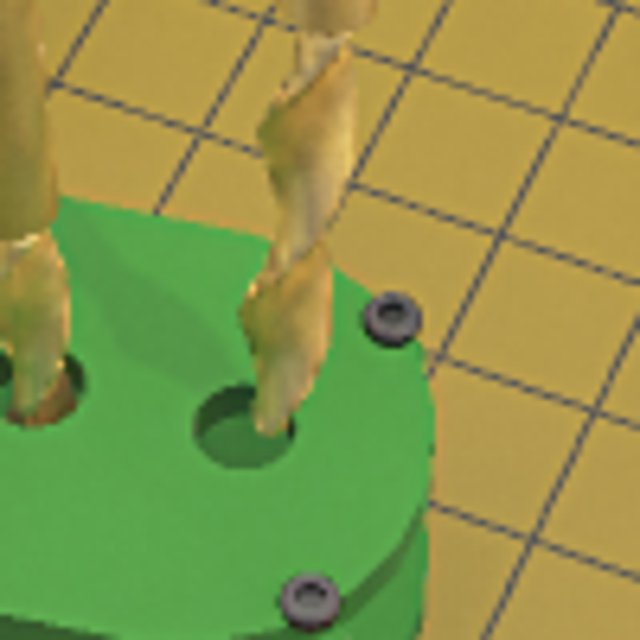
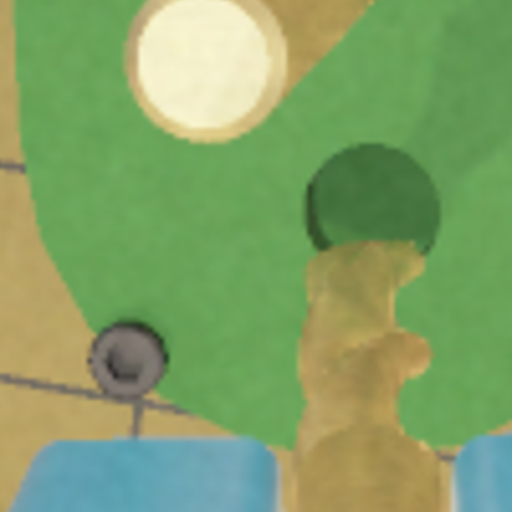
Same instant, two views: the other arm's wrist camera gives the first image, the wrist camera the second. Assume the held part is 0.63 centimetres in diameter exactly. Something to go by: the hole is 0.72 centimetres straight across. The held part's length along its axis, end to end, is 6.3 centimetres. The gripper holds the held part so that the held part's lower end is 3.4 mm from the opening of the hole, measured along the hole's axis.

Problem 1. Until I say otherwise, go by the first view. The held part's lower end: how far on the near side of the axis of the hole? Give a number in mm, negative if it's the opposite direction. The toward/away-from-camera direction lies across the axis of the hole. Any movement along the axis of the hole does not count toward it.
0.6

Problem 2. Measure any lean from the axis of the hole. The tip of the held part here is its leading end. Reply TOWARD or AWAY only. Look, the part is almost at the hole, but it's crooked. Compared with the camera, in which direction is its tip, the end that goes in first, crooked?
TOWARD

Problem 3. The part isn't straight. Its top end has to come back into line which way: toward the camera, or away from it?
toward
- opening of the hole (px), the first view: [244, 427]
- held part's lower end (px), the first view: [275, 403]
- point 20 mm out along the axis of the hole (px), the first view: [237, 242]
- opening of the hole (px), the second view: [371, 212]
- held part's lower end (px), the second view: [364, 267]
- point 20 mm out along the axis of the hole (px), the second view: [316, 294]
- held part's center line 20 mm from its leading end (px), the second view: [365, 385]
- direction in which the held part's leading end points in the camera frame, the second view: [0.03, -0.37, 0.93]
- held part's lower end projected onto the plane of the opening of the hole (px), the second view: [373, 254]
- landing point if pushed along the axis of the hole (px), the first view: [275, 432]
